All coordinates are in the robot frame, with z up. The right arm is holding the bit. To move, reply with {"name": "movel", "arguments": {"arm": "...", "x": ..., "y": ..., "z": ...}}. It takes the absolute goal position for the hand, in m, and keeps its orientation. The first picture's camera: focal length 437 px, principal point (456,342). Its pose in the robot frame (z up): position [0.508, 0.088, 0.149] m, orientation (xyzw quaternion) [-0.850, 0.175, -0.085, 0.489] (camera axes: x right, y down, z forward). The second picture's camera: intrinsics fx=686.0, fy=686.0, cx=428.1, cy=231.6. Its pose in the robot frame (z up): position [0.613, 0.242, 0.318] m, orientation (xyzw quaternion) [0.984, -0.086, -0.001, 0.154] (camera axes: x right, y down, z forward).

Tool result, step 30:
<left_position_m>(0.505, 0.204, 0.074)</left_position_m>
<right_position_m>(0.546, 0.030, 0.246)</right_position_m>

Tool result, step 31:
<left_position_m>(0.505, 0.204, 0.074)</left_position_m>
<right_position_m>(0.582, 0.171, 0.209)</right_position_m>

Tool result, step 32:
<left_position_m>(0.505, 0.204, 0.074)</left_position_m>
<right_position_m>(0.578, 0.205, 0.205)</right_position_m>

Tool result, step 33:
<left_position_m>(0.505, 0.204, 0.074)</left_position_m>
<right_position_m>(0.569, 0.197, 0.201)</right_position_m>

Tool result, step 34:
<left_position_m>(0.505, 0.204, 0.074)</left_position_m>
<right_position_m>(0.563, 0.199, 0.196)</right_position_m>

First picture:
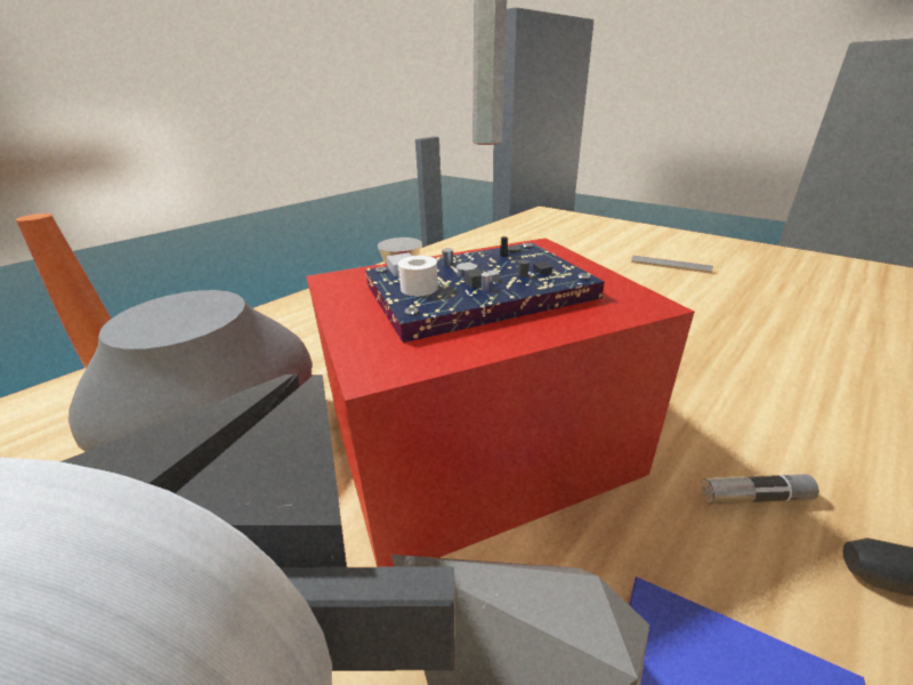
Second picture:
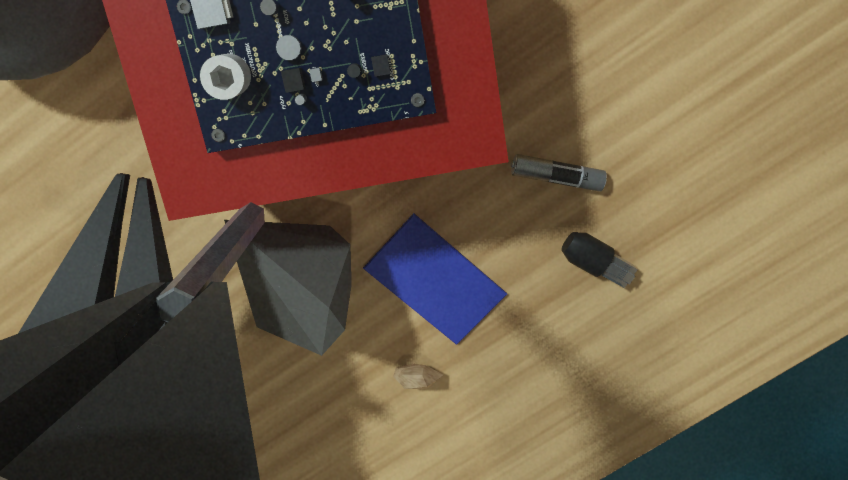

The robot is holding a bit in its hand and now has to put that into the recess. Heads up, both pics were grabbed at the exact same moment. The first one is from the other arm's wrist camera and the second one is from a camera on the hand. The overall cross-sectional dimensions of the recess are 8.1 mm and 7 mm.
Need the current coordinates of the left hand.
(0.505, 0.204, 0.074)
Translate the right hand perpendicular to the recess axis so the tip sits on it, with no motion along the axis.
{"name": "movel", "arguments": {"arm": "right", "x": 0.553, "y": 0.235, "z": 0.196}}
